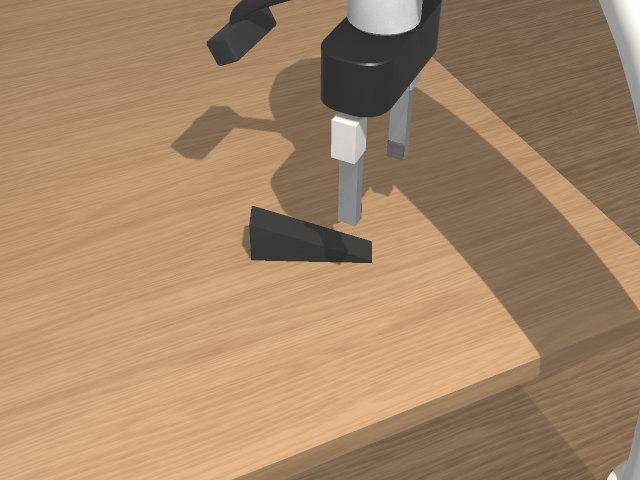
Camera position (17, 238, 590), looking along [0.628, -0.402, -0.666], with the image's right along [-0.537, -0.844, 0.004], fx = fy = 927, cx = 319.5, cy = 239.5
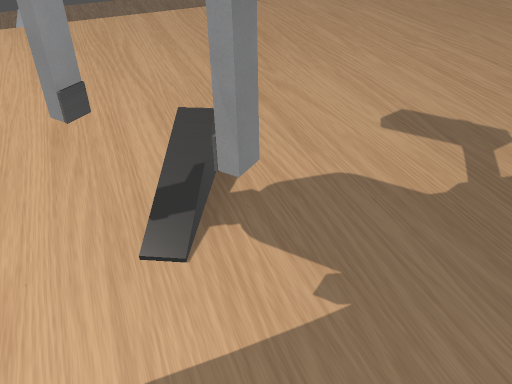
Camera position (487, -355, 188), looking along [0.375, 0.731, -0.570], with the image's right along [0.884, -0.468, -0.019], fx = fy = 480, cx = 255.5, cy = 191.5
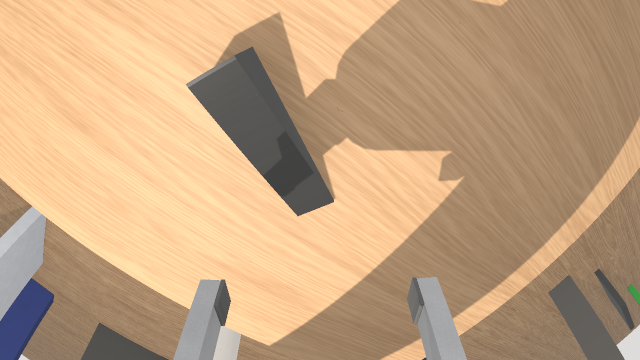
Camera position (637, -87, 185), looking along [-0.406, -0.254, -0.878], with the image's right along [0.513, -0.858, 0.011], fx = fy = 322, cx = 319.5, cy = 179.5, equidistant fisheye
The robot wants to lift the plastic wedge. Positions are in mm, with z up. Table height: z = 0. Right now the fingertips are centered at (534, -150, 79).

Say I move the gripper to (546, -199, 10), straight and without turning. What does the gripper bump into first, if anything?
Nothing

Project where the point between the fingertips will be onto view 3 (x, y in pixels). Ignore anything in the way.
(386, 230)

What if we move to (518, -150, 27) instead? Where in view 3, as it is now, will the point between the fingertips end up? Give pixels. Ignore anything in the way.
(305, 245)

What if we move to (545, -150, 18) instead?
(327, 207)

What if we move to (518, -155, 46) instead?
(312, 269)

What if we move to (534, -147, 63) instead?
(314, 267)

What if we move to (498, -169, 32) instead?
(316, 279)

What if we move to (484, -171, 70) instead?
(307, 336)
